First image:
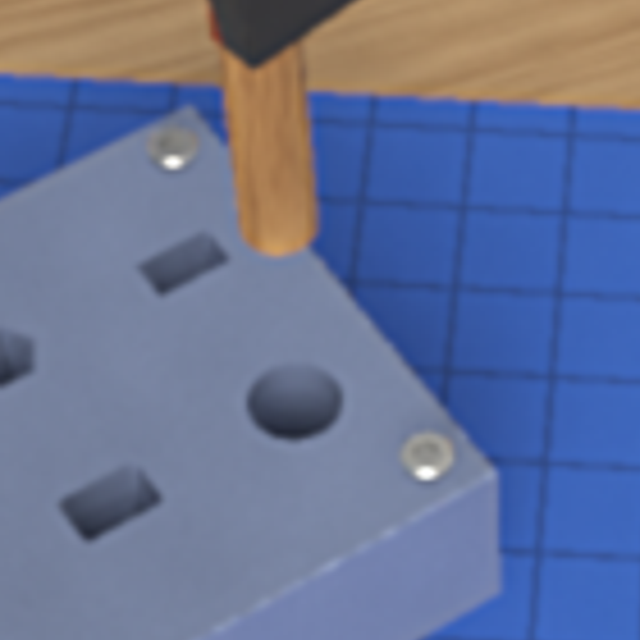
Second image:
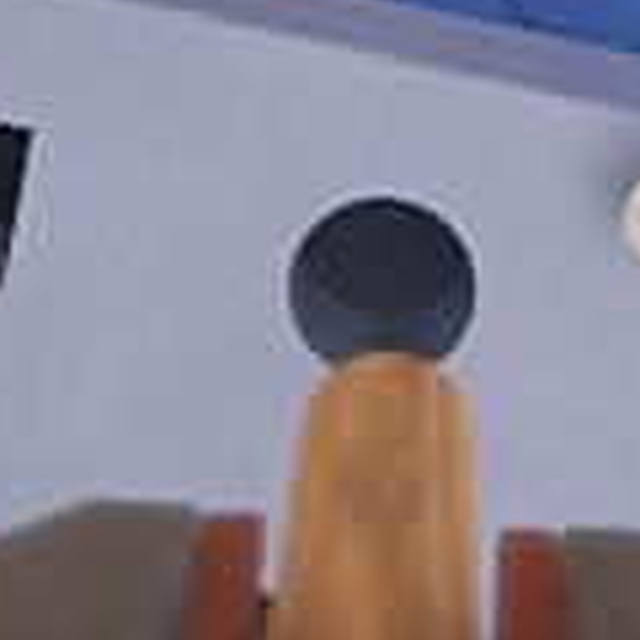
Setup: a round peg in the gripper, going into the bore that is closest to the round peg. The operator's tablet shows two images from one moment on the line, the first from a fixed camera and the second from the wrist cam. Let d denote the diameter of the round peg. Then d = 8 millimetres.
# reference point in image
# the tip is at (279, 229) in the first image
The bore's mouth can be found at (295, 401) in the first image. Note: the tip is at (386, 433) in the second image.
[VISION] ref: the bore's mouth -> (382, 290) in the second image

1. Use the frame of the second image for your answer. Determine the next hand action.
It's lined up and straight, so guide it straight in.
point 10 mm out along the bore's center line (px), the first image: (289, 346)
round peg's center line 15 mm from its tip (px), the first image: (269, 132)
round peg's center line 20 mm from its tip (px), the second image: (379, 555)
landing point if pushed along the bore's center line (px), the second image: (394, 296)
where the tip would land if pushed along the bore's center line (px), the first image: (297, 407)
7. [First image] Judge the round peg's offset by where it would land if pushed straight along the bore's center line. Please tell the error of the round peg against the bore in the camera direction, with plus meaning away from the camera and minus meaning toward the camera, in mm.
-1 mm
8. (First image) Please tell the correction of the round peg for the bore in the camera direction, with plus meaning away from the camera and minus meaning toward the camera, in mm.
+1 mm
